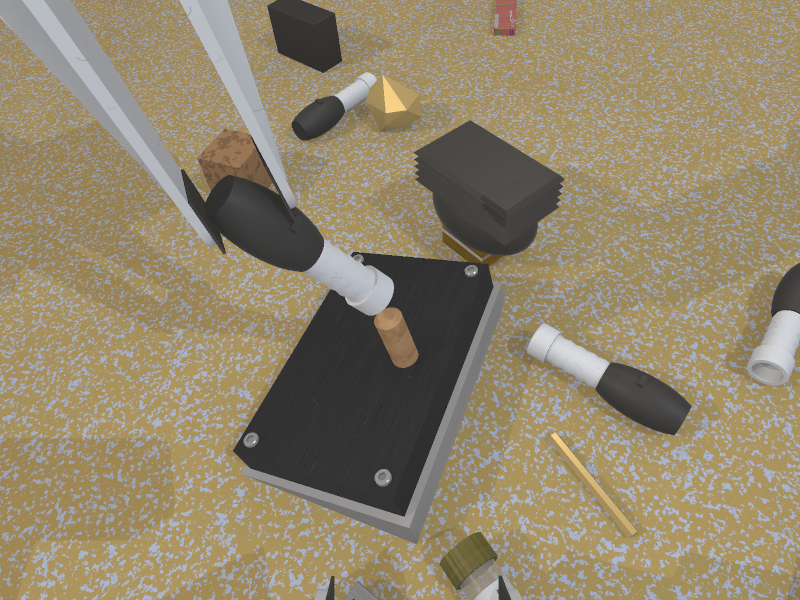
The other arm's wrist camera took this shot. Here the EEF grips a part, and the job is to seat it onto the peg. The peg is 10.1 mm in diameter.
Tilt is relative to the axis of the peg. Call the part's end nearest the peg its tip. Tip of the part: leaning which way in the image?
Right
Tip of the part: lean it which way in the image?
Left
